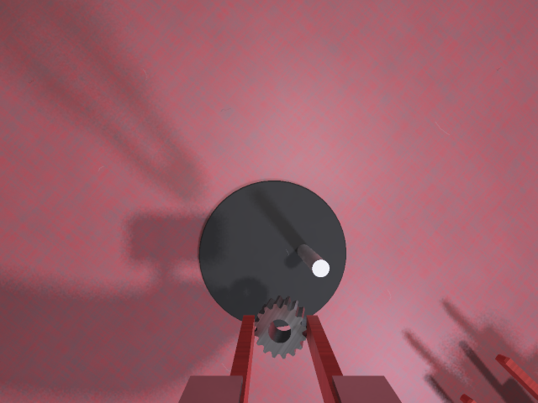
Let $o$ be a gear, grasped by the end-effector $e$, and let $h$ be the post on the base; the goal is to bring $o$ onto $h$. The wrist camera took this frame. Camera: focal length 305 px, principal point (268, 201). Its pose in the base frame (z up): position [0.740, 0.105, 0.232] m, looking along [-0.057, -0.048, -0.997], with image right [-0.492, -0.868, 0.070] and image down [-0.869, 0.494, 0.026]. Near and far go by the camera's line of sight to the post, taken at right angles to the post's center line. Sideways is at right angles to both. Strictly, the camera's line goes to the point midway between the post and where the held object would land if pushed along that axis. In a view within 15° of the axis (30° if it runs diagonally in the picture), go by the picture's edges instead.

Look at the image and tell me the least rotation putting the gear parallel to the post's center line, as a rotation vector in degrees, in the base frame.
[10, -10, 0]
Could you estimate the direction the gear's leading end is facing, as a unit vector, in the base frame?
[-0.18, -0.17, -0.97]
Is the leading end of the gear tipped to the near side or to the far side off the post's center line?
far side
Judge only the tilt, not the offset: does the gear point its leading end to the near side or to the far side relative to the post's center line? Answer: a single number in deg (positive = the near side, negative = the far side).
-10.3
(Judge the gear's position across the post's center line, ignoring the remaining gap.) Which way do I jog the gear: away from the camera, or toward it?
toward
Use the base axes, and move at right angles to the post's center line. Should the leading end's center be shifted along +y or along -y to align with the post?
-y
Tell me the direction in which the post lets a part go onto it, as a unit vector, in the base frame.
[0.00, 0.00, -1.00]
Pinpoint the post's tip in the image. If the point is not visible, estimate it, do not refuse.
(320, 268)
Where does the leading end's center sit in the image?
(283, 320)
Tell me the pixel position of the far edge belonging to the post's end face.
(325, 275)
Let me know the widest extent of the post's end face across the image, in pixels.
17 px
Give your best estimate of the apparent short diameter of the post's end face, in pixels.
17 px
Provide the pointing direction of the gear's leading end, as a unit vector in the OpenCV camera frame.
[0.17, 0.04, 0.98]
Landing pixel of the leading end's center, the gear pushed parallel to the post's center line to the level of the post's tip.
(278, 301)
